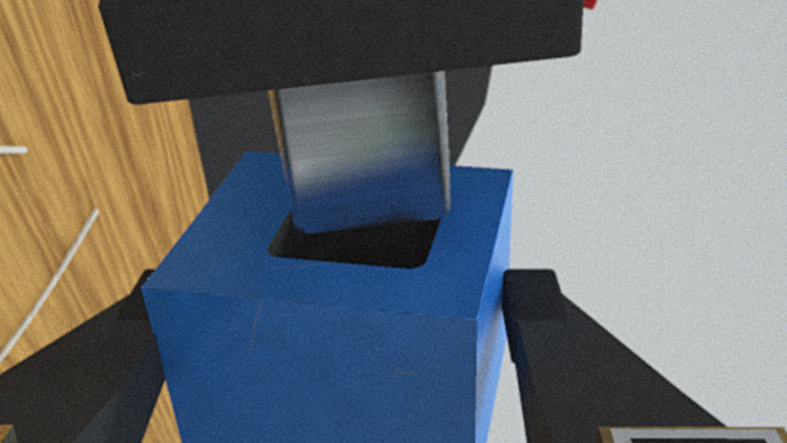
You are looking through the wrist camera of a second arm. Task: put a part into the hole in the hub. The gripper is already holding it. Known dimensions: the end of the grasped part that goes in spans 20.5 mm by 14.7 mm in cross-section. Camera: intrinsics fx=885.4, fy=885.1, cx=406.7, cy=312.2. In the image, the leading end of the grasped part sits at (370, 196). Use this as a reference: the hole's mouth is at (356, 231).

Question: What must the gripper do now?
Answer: Swing the part's back end 2.7° right and 3.7° to the far side, pivoting on its tip. Roll it 16.7° clockwise, as seen from its back end. Shift the part 2 mm left and 1 mm to the near side. Then push it straight in.
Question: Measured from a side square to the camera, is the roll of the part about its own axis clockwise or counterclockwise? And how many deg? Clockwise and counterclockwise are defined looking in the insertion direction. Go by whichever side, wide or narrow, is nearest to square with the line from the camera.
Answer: Clockwise, 0.5°
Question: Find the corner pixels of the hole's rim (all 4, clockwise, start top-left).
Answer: (298, 197), (444, 208), (423, 270), (262, 256)
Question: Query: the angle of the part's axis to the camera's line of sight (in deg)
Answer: 57.1°
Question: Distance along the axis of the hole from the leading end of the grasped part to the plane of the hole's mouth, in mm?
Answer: 5 mm
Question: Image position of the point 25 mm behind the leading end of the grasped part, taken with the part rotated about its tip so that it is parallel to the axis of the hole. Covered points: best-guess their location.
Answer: (358, 10)
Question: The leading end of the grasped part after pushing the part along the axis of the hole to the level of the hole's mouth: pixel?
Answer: (372, 226)
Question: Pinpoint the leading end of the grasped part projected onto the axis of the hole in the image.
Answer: (354, 201)
